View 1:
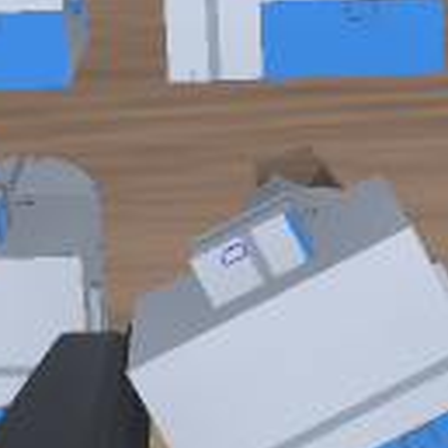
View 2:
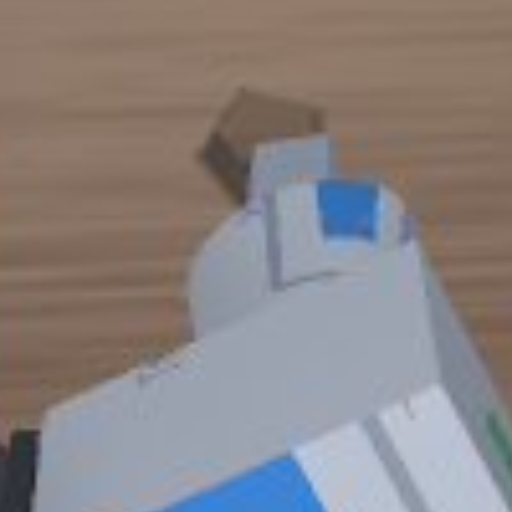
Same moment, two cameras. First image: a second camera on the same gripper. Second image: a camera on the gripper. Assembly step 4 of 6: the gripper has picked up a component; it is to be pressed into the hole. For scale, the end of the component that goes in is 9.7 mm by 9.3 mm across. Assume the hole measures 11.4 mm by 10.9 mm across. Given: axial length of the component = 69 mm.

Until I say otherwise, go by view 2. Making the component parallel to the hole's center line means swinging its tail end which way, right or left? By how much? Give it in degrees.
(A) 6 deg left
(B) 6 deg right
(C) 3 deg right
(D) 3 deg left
C
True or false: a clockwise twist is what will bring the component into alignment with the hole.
True
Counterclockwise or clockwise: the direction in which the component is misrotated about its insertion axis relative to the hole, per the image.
counterclockwise
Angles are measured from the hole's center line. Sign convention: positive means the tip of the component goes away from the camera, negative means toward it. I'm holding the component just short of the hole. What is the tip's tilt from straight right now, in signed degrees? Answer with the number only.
-4
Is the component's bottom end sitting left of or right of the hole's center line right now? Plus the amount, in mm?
right, 2.2 mm
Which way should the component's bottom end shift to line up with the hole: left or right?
left
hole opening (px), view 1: (295, 190)
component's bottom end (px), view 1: (280, 210)
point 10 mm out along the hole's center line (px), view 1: (298, 215)
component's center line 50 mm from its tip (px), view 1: (313, 340)
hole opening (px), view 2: (267, 155)
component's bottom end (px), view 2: (297, 181)
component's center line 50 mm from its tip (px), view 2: (310, 473)
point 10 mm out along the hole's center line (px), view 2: (272, 189)
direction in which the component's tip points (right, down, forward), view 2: [0.02, -0.32, 0.95]
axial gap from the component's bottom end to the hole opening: 7.9 mm
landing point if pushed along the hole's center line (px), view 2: (292, 155)
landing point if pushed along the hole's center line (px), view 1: (278, 190)
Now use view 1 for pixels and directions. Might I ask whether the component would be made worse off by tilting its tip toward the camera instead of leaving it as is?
No
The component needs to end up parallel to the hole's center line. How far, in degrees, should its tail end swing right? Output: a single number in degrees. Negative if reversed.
-2
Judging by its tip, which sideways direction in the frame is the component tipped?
Left
